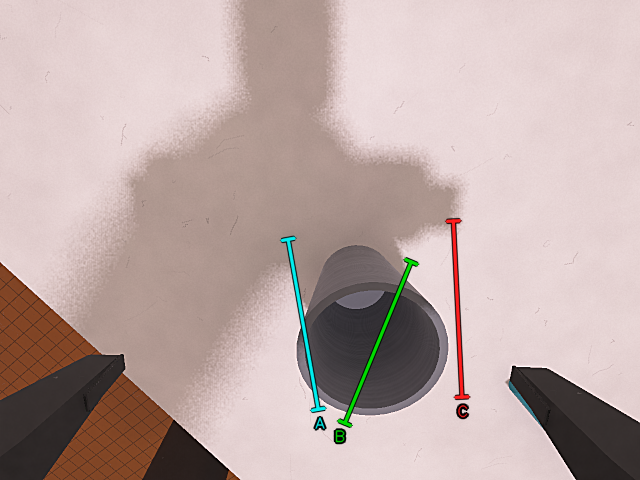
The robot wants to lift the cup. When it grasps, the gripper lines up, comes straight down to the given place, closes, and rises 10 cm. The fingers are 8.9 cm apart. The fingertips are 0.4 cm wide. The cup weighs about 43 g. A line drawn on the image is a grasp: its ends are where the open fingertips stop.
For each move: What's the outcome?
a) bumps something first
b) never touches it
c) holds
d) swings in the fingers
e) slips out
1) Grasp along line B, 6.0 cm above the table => c
